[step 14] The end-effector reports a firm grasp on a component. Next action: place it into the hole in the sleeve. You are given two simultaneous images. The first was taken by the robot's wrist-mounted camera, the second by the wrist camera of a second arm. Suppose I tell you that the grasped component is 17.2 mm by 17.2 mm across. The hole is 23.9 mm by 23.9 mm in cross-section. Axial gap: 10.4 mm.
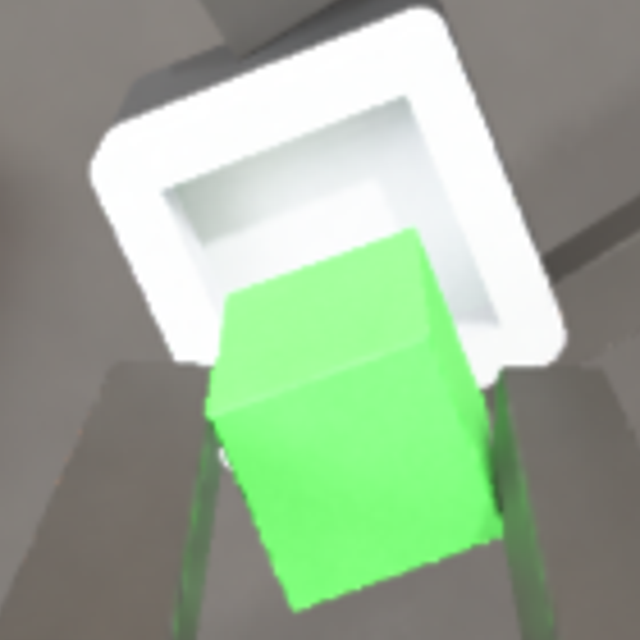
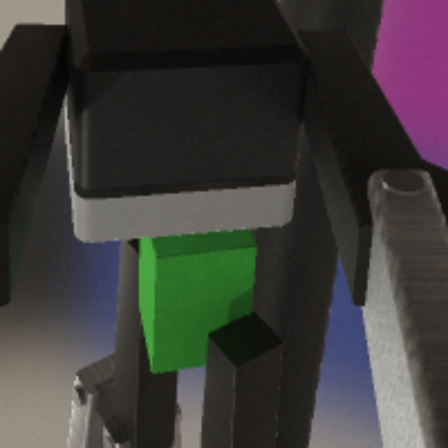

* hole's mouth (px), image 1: [333, 259]
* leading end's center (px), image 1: [356, 346]
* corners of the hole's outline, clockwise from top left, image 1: [158, 189], [407, 92], [502, 326], [262, 418]
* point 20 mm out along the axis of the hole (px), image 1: [332, 337]
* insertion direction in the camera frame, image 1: [-0.07, -0.27, 0.96]
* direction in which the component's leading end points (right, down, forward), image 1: [-0.07, -0.28, 0.96]
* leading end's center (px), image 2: [196, 218]
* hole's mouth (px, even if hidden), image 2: [171, 169]
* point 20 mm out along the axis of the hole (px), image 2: [166, 263]
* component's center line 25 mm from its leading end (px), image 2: [191, 328]
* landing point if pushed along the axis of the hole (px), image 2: [200, 168]
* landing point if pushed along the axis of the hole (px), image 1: [356, 305]
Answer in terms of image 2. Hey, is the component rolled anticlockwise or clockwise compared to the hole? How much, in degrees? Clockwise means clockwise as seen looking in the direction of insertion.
clockwise, 1°
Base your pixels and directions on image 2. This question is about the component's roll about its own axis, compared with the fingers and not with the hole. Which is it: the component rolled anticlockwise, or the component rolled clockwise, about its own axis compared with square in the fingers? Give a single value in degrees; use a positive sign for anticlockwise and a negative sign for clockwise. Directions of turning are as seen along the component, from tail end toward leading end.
22
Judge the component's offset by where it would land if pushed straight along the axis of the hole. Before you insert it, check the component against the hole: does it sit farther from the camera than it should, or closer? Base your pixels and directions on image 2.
Farther
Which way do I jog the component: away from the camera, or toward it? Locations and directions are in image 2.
toward
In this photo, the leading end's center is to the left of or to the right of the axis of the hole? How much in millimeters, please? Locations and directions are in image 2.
right, 5 mm
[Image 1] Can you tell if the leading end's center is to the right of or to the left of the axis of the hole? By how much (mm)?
right, 2 mm
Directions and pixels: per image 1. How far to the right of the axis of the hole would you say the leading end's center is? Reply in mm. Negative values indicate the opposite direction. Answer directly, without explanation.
2
